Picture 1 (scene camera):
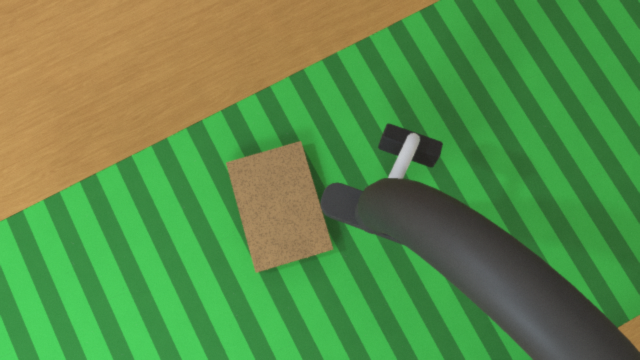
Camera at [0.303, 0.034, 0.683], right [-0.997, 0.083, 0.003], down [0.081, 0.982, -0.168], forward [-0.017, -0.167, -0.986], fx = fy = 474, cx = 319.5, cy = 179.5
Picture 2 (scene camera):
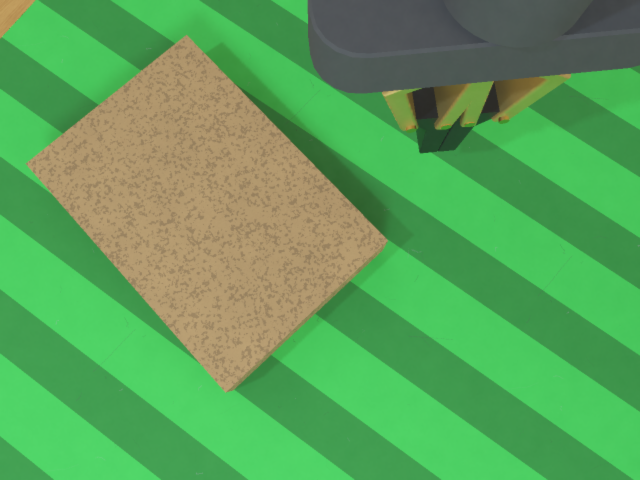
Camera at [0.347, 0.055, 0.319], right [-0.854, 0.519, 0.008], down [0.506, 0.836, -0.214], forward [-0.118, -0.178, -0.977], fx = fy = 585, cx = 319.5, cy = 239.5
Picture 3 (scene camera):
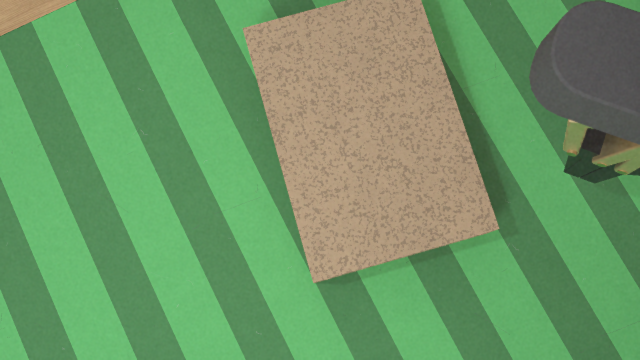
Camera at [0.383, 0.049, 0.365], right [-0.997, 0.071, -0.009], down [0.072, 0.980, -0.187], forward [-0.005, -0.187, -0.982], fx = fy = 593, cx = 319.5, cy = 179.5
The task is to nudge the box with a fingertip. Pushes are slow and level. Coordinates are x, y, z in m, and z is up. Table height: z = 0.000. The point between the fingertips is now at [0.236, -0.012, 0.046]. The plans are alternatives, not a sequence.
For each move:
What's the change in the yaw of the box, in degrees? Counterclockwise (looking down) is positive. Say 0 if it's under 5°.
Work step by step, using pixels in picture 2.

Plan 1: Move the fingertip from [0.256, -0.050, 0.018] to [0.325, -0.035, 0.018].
Center of mass: [209, 208]
Path: [357, 114] to [262, 198]
Looking along the push, its line passes 0.017 m left of the center of mass.
Pushing on the left turns it clockwise.
Answer: -14

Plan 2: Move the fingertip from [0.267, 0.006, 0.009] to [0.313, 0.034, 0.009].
Center of mass: [209, 208]
Path: [392, 212] to [347, 299]
Looking along the push, its line passes 0.089 m left of the center of mass.
Pushing on the left turns it clockwise.
Answer: -22

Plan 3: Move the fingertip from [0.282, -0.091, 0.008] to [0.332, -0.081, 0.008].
Center of mass: [209, 208]
Path: [279, 86] to [211, 143]
Looking along the push, its line passes 0.029 m right of the center of mass.
Pushing on the right turns it counterclockwise.
Answer: 17

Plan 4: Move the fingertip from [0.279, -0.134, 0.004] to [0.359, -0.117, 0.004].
Center of mass: [209, 208]
Path: [247, 30] to [140, 117]
Looking along the push, its line passes 0.071 m right of the center of mass.
Pushing on the right turns it counterclockwise.
Answer: 28

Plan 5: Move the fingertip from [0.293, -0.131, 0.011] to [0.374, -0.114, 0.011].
Center of mass: [209, 208]
Path: [228, 38] to [116, 129]
Looking along the push, its line passes 0.071 m right of the center of mass.
Pushing on the right turns it counterclockwise.
Answer: 34

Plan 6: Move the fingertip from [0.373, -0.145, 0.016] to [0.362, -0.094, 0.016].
Center of mass: [209, 208]
Path: [90, 81] to [149, 145]
Looking along the push, its line passes 0.001 m right of the center of mass.
That leaves almost no lever to turn it.
Answer: 0
